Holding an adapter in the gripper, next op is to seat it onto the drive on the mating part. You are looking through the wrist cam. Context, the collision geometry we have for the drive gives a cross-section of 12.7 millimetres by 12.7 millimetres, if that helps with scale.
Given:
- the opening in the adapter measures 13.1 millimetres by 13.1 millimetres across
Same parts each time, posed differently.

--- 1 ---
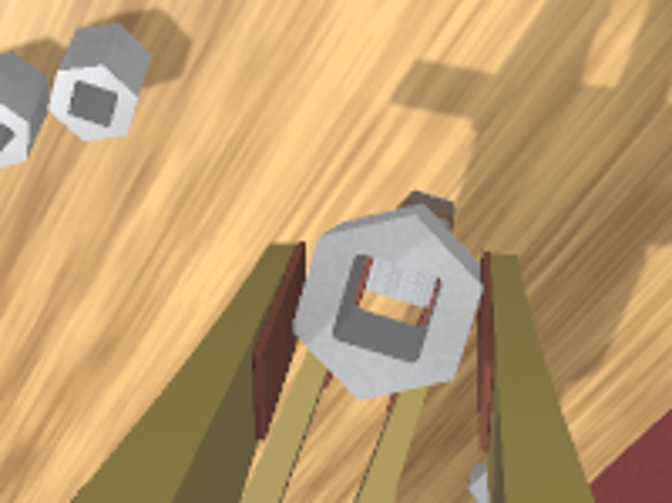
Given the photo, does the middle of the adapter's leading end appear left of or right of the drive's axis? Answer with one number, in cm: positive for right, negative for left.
0.00
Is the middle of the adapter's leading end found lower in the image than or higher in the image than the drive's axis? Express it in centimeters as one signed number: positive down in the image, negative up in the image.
-0.01
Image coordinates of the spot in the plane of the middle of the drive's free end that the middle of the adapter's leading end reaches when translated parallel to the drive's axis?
(405, 267)
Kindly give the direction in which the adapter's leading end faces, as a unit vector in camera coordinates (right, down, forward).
[0.02, -0.15, 0.99]
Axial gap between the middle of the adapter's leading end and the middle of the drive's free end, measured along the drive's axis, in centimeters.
Unclear from nearly end-on: roughly 1.60 to 3.70 cm. A side view would help.

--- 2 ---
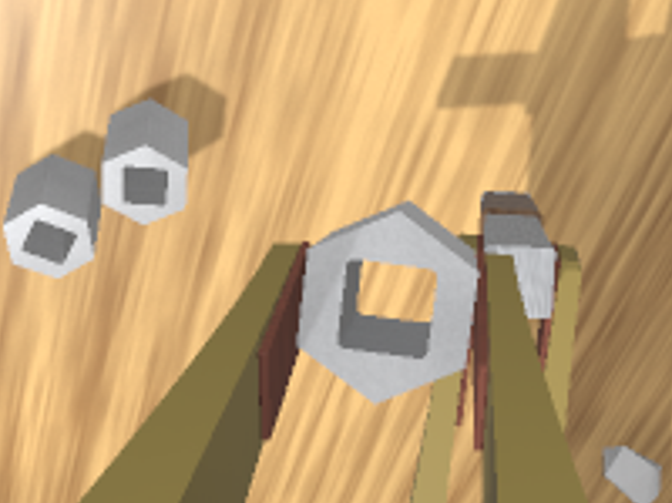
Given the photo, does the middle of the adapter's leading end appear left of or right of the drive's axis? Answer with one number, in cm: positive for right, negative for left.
-2.06
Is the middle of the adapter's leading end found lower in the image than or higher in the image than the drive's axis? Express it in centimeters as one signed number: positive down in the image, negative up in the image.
-0.09
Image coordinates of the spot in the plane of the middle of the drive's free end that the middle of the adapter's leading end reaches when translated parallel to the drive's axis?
(401, 276)
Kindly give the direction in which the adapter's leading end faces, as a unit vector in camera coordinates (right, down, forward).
[0.01, -0.15, 0.99]
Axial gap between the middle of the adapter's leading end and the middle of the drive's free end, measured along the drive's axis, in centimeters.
Unclear from nearly end-on: roughly 0.20 to 2.10 cm. A side view would help.

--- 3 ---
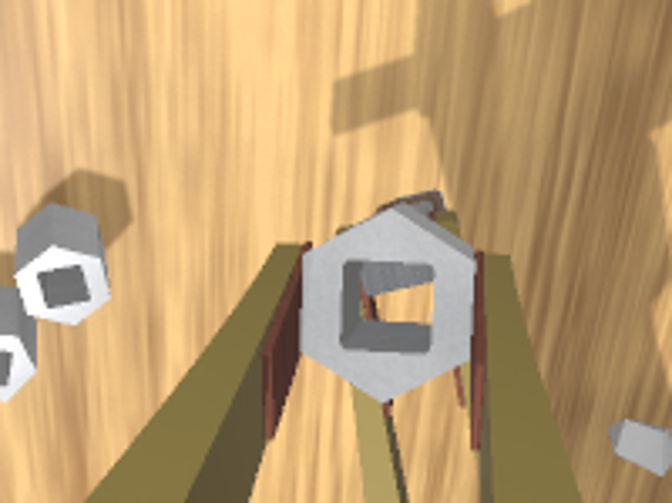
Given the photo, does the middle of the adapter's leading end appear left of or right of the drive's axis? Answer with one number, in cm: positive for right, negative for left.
0.13
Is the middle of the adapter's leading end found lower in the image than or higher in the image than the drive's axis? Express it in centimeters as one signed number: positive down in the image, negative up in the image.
0.50
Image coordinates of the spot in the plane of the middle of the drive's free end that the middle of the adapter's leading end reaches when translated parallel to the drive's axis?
(400, 282)
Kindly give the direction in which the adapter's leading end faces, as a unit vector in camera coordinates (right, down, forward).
[0.02, -0.13, 0.99]
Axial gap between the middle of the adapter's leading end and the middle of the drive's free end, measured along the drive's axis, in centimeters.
Unclear from nearly end-on: roughly 0.00 to 1.70 cm. A side view would help.

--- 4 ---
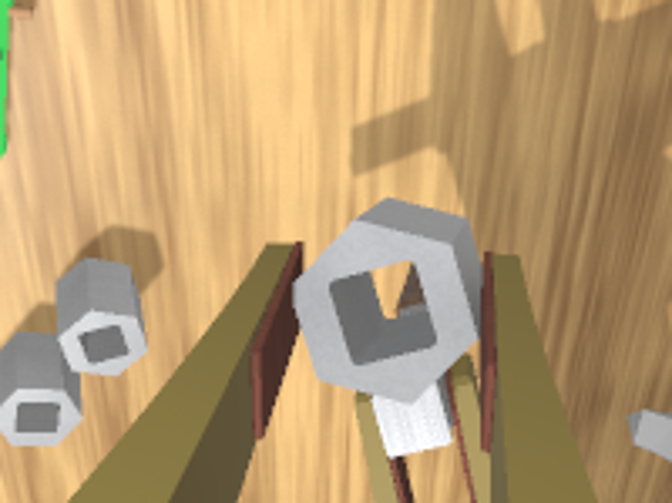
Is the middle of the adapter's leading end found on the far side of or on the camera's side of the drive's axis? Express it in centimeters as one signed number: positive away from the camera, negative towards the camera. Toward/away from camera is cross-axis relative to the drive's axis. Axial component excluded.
-2.94
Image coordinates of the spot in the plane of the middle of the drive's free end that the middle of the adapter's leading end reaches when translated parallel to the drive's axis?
(414, 264)
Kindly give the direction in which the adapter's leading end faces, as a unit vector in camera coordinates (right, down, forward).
[0.10, -0.21, 0.97]
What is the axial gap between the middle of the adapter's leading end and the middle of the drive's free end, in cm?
0.98

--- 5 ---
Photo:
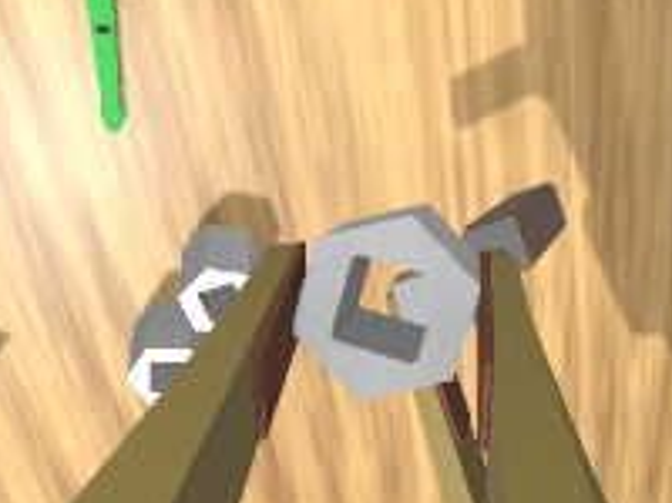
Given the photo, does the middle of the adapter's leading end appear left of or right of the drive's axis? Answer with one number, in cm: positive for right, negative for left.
-0.14
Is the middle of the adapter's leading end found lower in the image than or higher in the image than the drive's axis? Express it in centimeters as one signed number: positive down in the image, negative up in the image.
-0.78
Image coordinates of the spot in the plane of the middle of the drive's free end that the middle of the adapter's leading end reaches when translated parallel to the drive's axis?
(425, 266)
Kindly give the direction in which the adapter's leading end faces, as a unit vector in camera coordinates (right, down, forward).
[0.06, -0.16, 0.99]
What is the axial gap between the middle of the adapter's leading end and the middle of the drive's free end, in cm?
1.41

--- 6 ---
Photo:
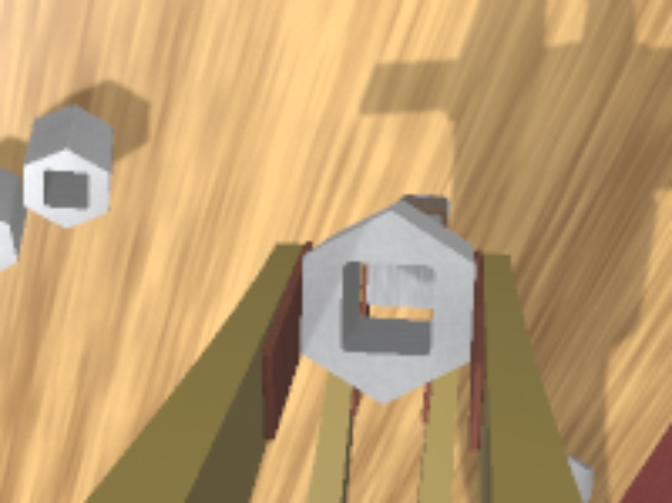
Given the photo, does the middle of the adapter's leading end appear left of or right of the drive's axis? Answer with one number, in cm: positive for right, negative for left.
0.00
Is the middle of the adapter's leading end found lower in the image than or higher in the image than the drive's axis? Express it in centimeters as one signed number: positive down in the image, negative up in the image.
0.00
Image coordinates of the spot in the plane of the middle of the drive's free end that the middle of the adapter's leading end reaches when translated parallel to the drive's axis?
(402, 272)
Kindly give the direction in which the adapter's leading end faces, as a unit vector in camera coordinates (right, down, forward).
[0.01, -0.15, 0.99]
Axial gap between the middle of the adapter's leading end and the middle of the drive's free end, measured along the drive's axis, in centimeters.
Unclear from nearly end-on: roughly 0.70 to 2.70 cm. A side view would help.
